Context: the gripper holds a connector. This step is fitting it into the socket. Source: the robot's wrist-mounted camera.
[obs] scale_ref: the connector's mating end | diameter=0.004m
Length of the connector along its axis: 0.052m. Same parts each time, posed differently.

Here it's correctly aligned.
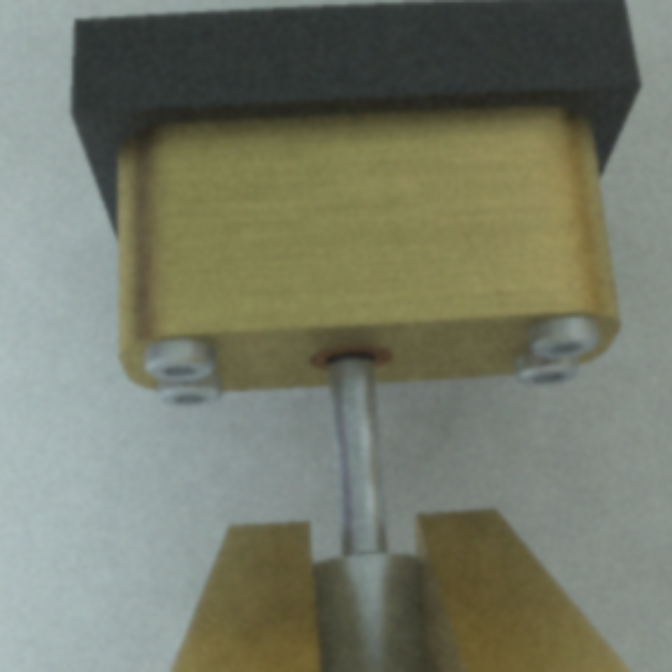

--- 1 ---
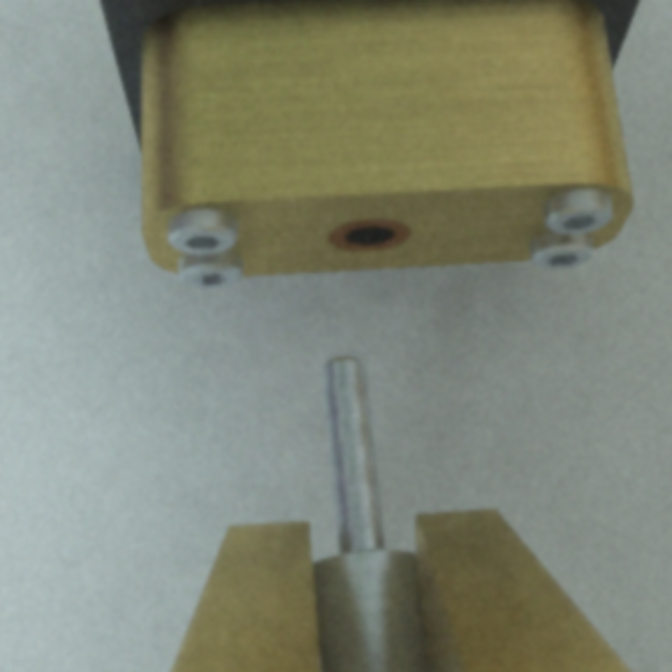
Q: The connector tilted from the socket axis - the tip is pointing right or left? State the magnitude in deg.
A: 2 degrees left
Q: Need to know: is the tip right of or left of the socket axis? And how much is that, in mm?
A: 3.2 mm left
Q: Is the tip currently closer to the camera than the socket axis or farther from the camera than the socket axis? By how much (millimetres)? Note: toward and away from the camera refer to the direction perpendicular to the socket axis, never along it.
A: 2.3 mm farther
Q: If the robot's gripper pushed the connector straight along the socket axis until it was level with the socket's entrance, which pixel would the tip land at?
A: (334, 247)

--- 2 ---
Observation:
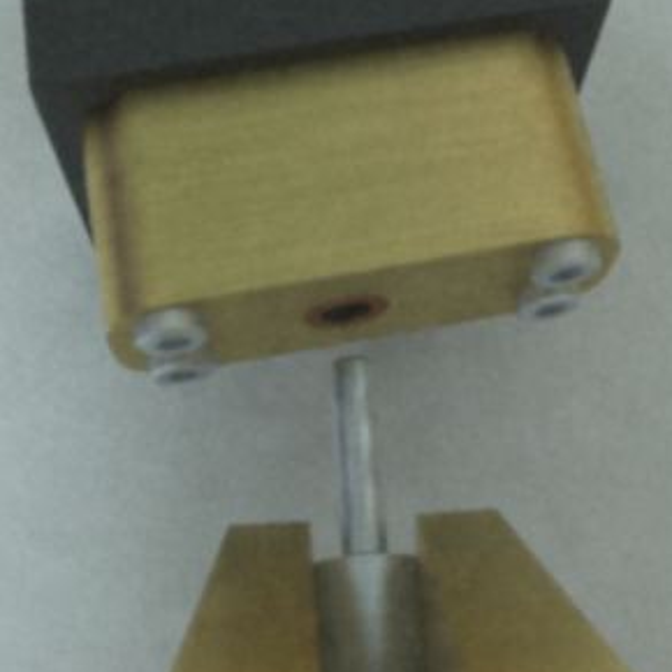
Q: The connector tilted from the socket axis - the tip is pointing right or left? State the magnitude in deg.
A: 7 degrees right
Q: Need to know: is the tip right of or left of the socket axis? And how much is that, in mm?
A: 0.4 mm left
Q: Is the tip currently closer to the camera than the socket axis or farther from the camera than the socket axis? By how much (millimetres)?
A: 5.7 mm farther
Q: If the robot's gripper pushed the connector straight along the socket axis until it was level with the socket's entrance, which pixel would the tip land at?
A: (345, 333)
